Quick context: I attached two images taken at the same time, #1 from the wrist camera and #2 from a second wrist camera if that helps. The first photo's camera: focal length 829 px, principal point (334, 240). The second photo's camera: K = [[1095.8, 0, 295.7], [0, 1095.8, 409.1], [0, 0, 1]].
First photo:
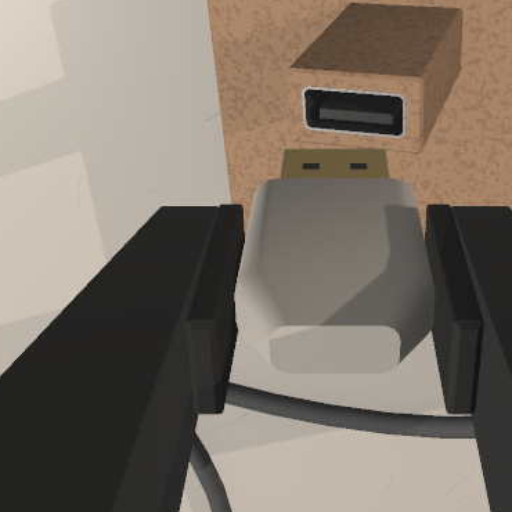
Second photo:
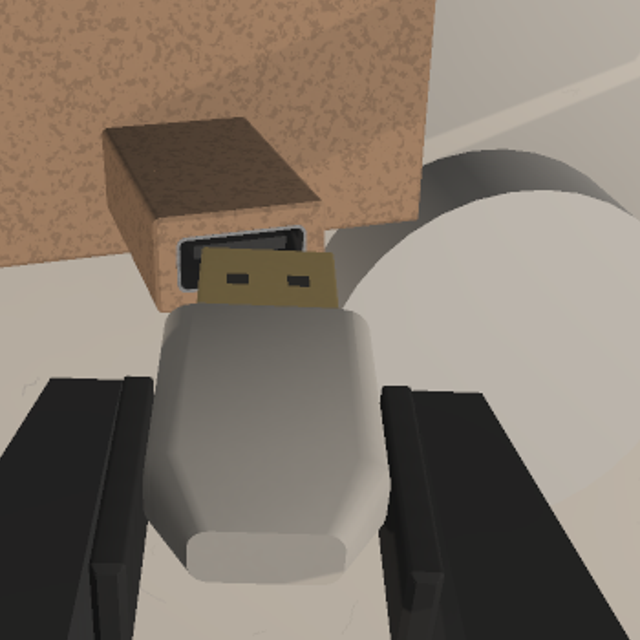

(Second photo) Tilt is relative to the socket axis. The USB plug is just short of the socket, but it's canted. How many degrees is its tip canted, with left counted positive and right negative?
-17°

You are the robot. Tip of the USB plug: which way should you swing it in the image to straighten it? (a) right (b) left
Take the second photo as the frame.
b

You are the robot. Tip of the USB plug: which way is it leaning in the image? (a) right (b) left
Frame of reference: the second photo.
a

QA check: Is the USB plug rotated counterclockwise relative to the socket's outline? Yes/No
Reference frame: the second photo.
No

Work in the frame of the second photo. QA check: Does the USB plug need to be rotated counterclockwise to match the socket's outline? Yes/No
Yes

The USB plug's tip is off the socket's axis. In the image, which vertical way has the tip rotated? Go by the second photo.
Up

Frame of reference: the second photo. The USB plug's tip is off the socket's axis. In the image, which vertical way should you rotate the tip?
Down

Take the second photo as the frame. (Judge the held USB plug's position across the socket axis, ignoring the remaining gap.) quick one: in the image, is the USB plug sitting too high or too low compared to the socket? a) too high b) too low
a

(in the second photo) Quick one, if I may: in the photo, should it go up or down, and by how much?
Down, 3 mm
